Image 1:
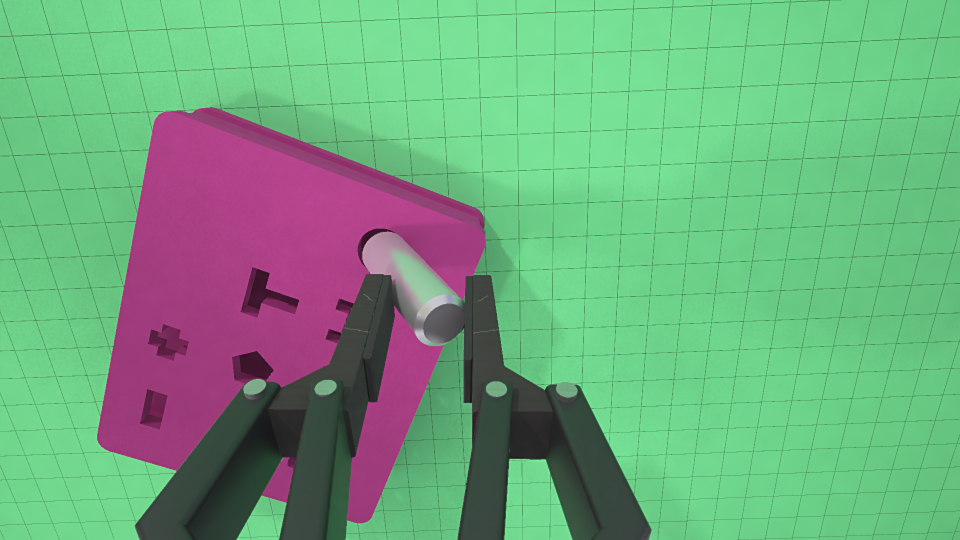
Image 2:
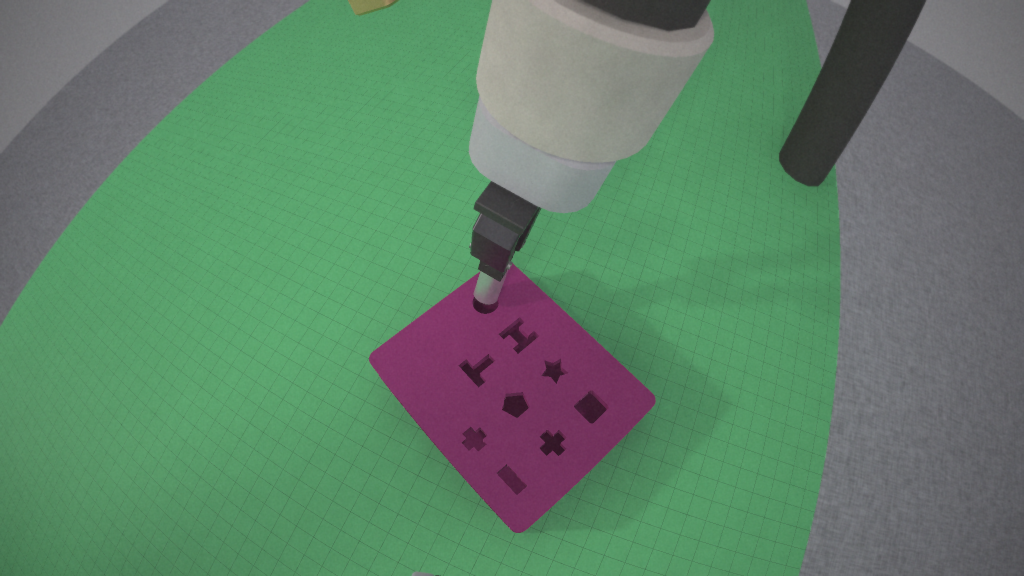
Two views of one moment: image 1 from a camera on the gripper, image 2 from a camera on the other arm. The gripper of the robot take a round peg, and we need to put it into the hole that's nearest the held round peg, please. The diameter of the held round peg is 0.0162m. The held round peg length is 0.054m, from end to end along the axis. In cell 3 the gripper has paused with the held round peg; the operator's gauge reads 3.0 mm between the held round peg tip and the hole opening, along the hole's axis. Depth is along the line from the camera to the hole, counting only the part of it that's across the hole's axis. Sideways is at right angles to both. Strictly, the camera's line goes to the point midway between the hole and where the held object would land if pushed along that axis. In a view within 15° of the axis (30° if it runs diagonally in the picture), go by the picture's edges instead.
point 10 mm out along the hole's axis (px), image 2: (485, 294)
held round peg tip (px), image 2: (484, 298)
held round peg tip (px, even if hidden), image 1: (383, 251)

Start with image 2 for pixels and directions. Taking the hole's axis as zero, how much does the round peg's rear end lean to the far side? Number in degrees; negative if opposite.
20

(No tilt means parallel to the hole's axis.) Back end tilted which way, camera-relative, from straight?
Away from the camera.
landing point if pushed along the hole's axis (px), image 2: (485, 300)
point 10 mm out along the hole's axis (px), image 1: (377, 260)
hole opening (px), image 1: (381, 251)
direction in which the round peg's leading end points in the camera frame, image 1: [-0.45, -0.39, 0.80]

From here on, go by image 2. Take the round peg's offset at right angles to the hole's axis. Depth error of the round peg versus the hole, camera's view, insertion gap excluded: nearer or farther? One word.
farther
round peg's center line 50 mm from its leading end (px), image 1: (439, 317)
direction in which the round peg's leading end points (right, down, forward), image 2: [-0.29, 0.76, 0.58]
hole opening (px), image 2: (485, 302)

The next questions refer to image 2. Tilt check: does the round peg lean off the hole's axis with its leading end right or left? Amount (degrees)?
left, 19°

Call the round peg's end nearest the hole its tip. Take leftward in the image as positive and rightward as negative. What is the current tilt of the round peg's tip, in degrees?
19°
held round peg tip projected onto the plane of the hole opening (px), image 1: (384, 248)
